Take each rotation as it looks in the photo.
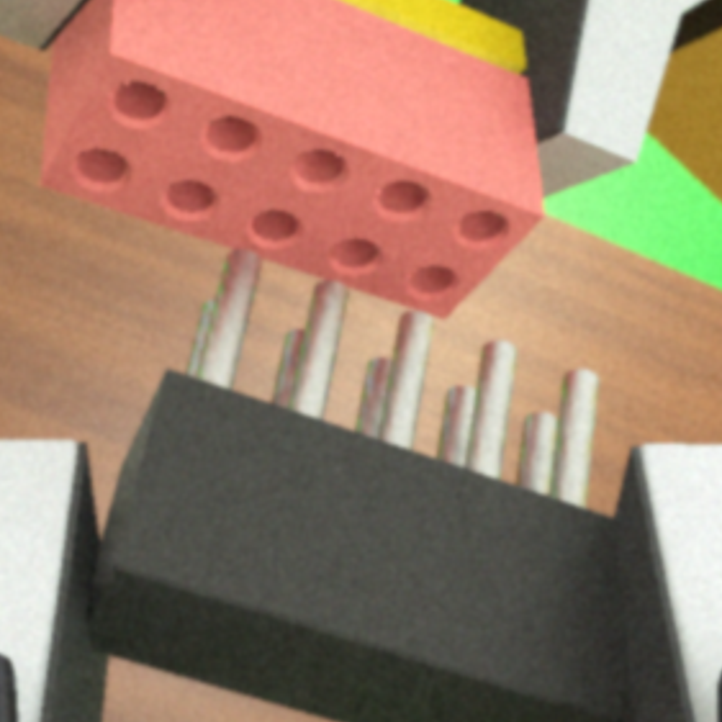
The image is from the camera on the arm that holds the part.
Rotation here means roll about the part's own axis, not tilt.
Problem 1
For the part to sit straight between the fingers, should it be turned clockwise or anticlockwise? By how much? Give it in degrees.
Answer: 18° anticlockwise
